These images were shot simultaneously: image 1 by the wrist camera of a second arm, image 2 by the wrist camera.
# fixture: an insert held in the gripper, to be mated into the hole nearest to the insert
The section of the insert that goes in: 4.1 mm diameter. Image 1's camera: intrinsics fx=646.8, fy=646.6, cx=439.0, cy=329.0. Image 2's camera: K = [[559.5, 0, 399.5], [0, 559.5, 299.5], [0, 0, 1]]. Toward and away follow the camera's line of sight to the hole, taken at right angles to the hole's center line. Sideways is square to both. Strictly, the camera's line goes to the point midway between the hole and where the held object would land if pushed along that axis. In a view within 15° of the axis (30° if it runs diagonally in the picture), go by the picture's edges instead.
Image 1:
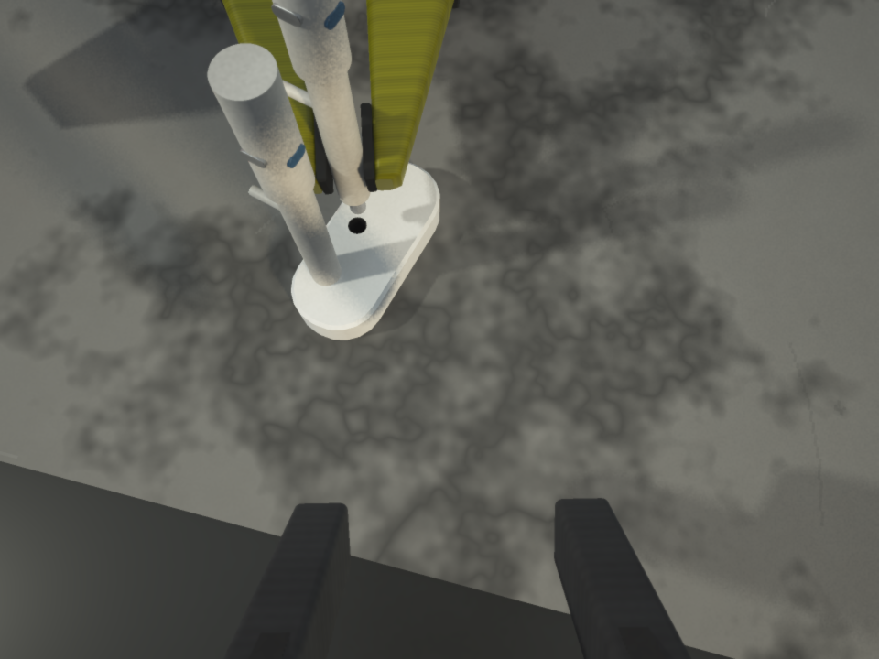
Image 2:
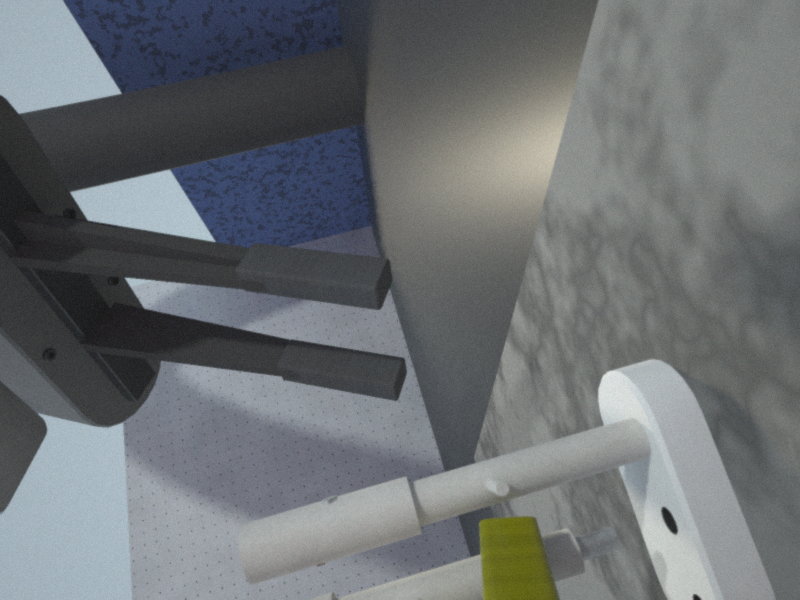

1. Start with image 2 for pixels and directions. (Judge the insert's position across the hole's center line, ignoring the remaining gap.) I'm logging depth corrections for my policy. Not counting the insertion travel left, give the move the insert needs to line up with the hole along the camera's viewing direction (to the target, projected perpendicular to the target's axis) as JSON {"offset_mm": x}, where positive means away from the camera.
{"offset_mm": -1.5}
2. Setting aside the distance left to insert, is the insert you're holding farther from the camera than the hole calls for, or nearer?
Farther
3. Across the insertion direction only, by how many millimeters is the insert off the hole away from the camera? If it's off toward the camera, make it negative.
+1.5 mm
